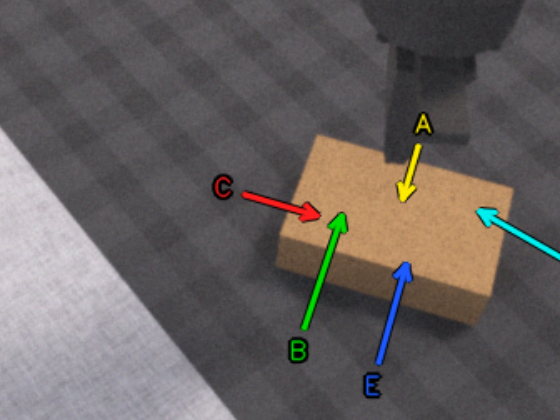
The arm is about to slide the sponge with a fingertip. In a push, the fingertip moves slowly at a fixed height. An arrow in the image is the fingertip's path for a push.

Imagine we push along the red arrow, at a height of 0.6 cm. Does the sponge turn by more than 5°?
No

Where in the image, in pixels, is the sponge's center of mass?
[394, 227]

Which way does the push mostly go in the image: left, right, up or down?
right

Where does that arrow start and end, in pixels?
From [244, 194] to [316, 215]
